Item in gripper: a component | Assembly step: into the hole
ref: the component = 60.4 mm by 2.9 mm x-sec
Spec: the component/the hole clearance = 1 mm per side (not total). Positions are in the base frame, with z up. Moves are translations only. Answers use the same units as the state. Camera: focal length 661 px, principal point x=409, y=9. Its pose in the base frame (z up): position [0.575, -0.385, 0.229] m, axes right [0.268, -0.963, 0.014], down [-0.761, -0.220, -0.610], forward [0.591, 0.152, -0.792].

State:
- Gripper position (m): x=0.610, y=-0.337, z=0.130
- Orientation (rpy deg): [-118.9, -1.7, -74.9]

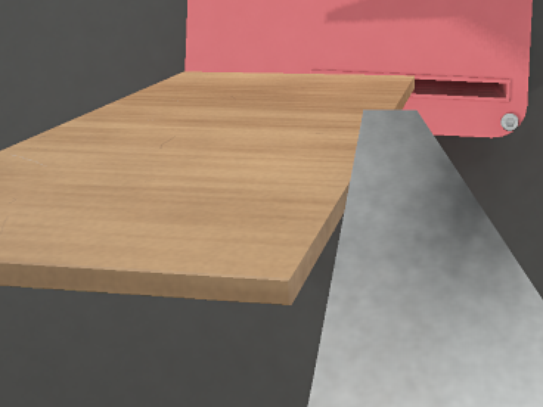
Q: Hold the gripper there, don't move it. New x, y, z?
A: x=0.610, y=-0.337, z=0.130

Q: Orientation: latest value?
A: [-118.9, -1.7, -74.9]

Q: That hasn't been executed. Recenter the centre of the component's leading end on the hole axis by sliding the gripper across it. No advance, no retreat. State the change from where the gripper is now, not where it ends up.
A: x=0.001, y=-0.029, z=-0.004
